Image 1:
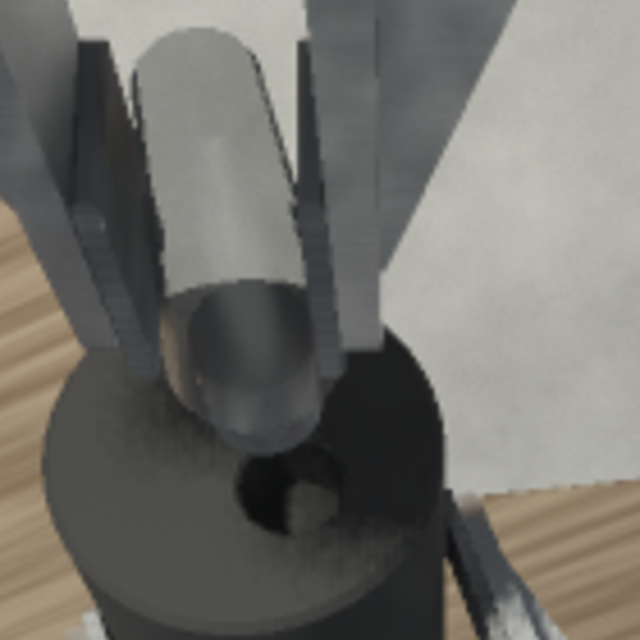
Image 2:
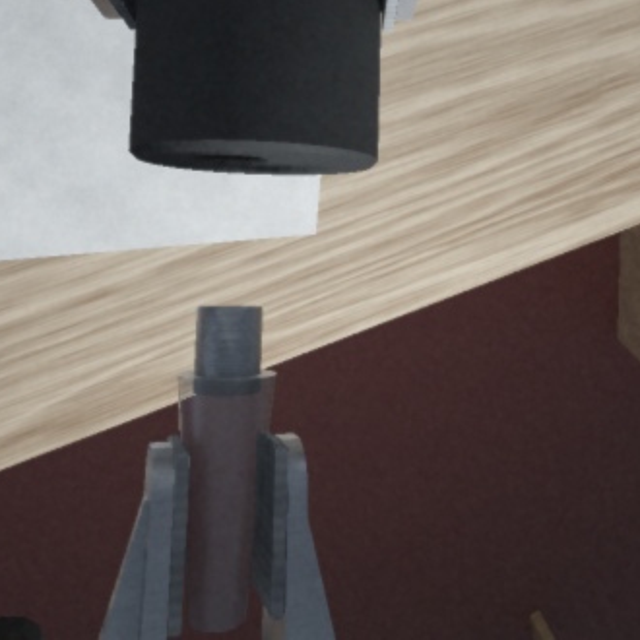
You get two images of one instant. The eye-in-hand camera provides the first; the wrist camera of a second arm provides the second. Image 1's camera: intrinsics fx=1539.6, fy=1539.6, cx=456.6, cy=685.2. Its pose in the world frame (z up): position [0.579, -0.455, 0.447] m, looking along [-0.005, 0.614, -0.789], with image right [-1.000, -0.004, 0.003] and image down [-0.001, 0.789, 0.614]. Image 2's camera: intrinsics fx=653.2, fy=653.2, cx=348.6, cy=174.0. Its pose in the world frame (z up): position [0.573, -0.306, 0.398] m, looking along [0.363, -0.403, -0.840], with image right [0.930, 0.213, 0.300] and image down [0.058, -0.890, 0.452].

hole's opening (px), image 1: (291, 484)
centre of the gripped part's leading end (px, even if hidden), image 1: (265, 404)
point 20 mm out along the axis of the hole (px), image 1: (273, 397)
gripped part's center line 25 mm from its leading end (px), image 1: (238, 276)
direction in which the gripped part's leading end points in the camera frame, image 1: [-0.02, 0.27, 0.96]
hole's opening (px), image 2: (231, 159)
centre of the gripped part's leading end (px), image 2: (230, 306)
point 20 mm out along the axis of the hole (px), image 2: (227, 264)
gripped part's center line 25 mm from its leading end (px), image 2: (224, 452)
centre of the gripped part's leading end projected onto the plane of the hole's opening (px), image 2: (236, 156)
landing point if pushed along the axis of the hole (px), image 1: (291, 523)
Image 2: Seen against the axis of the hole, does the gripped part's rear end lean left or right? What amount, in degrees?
0°
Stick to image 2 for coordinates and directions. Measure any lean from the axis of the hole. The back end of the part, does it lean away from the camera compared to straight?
No
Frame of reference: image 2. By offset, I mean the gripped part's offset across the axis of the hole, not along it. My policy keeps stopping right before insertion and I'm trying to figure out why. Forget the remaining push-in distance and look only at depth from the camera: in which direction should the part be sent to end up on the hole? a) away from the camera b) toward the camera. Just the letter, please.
a
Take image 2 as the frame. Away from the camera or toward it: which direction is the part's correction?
Away from the camera.
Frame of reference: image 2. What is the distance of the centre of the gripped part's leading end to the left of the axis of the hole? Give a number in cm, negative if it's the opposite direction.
-0.1
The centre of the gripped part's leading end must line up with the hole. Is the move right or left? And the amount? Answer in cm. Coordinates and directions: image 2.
0.1 cm left
